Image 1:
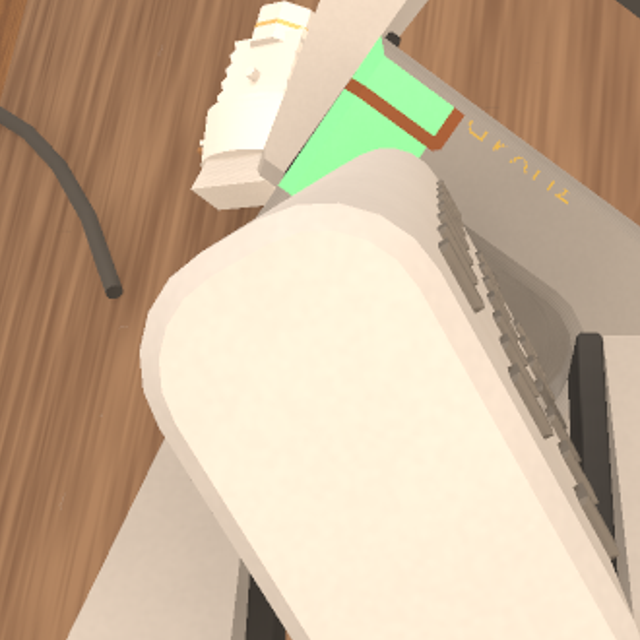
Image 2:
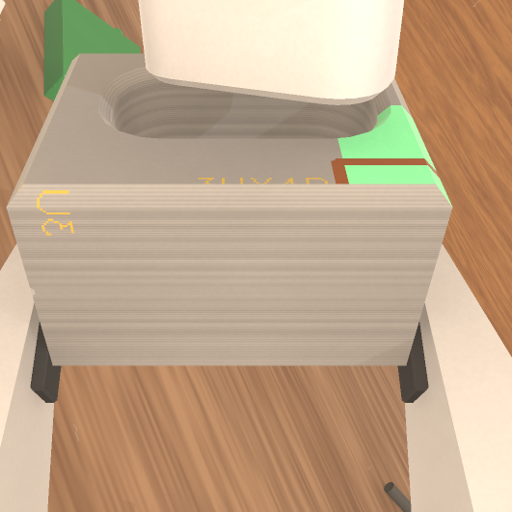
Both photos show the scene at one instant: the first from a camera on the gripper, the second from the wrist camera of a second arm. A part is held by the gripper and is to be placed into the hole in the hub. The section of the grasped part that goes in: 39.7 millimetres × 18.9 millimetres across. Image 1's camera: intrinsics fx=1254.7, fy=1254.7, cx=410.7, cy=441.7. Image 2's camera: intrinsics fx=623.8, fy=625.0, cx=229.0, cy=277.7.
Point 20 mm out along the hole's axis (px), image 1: [432, 326]
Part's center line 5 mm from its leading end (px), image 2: [266, 45]

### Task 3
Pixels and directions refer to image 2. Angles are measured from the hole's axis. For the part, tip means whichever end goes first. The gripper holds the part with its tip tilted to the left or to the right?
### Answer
The tip is tilted to the right.
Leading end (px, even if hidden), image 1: [420, 289]
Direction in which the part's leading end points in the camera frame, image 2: [0.03, 0.81, 0.59]
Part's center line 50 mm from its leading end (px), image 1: [414, 359]
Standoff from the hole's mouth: 5 mm

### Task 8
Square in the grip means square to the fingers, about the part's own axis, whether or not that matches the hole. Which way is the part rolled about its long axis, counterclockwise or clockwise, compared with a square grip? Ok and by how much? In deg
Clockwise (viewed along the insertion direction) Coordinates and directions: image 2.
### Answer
Counterclockwise, 29°

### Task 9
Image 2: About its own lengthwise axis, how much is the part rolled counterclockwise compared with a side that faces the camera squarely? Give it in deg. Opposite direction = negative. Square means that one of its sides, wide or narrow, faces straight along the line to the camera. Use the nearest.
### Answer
-23
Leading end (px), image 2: [266, 77]

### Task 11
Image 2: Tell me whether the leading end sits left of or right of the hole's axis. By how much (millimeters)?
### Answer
Right, 4 mm

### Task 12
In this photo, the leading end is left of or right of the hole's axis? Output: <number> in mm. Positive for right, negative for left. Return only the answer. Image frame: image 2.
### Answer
+4
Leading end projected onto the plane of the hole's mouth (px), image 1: [419, 288]

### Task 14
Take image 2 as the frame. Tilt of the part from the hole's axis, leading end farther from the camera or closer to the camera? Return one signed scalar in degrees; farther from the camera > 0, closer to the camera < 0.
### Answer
-6
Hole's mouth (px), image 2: [244, 97]

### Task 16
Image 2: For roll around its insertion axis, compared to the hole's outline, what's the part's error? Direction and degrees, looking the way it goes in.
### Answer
Clockwise 25°
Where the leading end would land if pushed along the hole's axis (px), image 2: [265, 104]
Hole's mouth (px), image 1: [427, 318]

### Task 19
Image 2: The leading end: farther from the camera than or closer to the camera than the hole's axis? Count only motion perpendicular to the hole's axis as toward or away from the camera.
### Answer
Closer

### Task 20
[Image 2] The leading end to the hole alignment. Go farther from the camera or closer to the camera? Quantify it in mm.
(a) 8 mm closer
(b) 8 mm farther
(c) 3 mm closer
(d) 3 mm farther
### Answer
d
